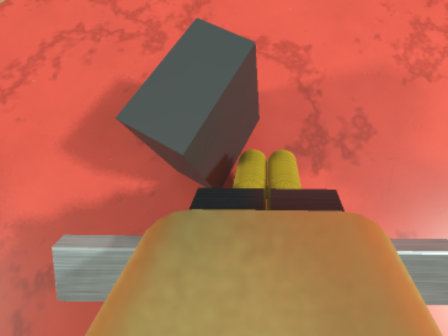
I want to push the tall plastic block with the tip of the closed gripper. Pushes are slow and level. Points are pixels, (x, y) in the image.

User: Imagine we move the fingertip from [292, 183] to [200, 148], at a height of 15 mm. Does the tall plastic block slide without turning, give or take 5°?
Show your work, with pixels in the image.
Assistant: In the image, it goes mostly left.
The center of mass is at [209, 118]. Projected to the push's height, it's at [216, 136].
The push's line passes below the center of mass.
Pushing left, below the center of mass, turns it clockwise.
Answer: No
